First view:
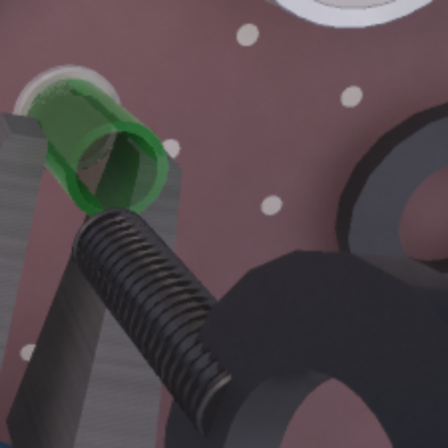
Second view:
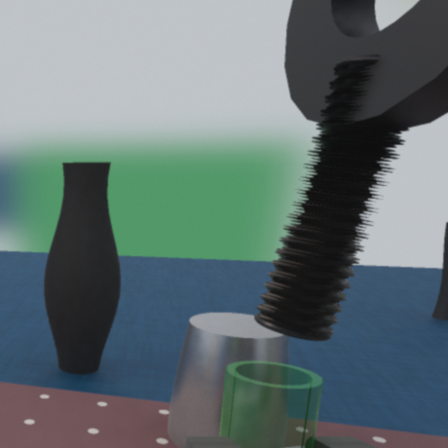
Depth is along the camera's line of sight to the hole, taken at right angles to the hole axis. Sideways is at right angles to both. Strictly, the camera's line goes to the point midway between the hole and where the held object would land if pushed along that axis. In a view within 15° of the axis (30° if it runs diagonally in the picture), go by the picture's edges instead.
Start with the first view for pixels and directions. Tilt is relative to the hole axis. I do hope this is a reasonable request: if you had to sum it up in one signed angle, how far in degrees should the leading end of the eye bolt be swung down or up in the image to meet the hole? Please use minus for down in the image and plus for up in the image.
-8°
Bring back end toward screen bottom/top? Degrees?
Toward screen top, 8°
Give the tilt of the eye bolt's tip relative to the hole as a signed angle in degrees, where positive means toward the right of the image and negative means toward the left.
-7°
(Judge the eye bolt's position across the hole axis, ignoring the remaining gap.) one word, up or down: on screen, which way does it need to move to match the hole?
up
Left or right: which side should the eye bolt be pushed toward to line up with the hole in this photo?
right
